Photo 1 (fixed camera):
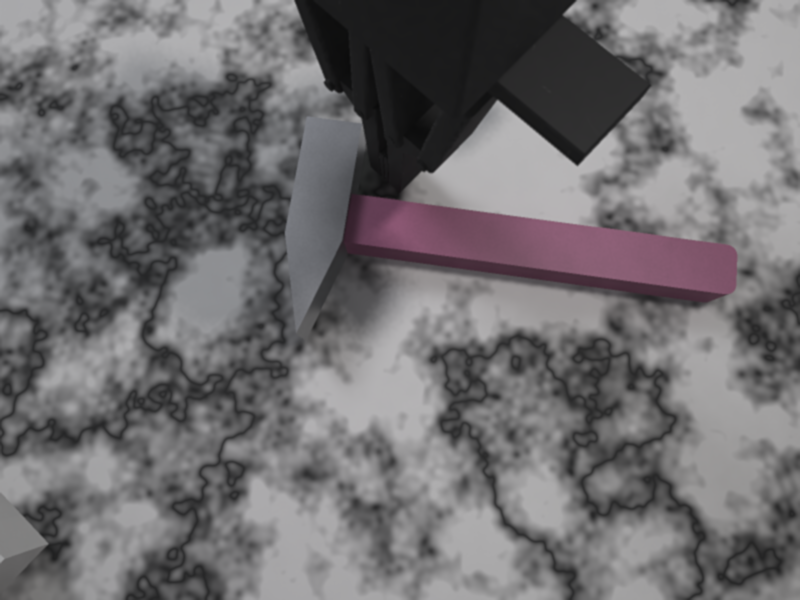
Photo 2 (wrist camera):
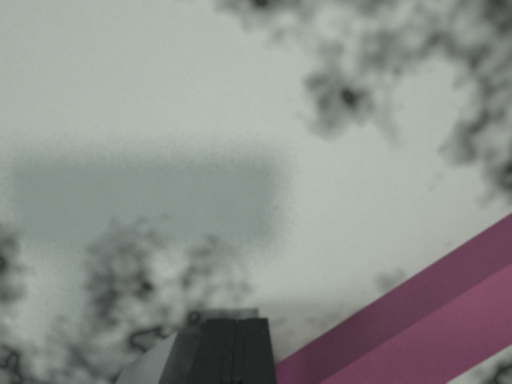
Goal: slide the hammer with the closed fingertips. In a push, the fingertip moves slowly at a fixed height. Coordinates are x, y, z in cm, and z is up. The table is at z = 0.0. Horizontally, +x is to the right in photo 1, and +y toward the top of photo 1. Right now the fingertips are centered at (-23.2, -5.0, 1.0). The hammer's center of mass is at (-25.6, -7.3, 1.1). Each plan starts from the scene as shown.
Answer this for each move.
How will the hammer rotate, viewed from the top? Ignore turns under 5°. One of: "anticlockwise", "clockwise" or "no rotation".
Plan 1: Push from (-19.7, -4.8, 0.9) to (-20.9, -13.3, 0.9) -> clockwise
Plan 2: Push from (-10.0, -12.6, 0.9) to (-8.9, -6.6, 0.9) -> anticlockwise
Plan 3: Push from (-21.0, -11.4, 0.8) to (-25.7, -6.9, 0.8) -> anticlockwise
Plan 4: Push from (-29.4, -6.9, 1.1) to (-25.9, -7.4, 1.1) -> no rotation
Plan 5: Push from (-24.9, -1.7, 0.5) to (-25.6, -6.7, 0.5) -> no rotation
